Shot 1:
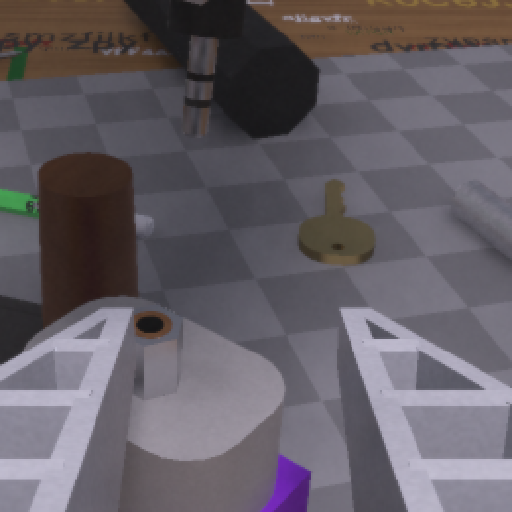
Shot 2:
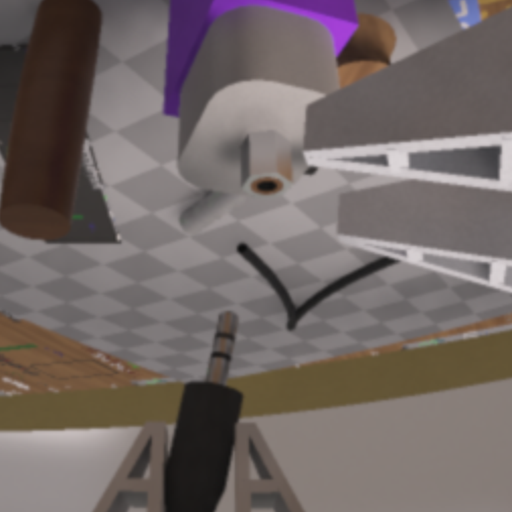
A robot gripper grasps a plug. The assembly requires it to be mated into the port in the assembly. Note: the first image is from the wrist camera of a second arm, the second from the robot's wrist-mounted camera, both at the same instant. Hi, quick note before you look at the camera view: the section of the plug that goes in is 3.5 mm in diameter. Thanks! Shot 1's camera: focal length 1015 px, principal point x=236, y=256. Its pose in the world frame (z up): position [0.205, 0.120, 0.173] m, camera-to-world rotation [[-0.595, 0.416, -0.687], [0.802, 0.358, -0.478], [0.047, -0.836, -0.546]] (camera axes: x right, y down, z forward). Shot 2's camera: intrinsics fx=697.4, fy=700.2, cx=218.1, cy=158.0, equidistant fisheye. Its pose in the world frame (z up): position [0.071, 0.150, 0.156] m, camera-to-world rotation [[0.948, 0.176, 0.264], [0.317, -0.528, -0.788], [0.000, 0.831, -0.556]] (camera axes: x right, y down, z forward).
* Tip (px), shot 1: x=193, y=135
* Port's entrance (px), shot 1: x=150, y=324
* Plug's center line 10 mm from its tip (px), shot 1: x=201, y=61
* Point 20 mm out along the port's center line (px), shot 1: x=150, y=204
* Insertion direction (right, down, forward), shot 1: [-0.05, 0.84, 0.55]
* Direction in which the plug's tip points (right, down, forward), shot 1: [-0.12, 0.91, 0.39]
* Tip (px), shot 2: x=229, y=313
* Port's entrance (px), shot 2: x=267, y=186
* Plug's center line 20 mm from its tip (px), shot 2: x=206, y=425
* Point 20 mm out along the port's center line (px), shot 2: x=270, y=281
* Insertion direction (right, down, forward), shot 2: [0.00, -0.83, 0.56]
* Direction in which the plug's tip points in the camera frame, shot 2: [0.19, -0.81, 0.56]
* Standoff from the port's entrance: 27.4 mm
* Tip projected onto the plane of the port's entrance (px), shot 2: x=228, y=177
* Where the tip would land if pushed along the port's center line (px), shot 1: x=189, y=301
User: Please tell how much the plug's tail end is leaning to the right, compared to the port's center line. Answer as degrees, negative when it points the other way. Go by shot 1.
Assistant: 5
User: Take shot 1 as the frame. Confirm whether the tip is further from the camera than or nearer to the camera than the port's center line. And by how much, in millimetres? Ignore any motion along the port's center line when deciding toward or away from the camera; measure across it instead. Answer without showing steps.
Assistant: 5.8 mm further
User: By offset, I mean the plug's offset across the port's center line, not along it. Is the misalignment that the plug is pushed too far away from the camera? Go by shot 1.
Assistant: Yes
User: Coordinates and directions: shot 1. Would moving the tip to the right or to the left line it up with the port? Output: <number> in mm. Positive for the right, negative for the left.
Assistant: -5.6
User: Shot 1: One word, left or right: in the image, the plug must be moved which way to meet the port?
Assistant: left
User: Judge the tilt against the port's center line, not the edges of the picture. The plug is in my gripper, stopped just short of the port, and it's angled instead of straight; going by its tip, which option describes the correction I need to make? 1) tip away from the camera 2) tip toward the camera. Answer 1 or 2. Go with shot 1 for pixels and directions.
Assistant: 1
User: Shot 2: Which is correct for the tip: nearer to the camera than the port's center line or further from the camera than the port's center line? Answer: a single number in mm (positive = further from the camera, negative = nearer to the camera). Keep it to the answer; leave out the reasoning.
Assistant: -3.6
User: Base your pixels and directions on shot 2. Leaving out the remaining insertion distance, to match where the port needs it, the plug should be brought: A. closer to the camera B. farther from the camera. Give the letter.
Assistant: B
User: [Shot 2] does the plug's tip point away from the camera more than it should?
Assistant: yes
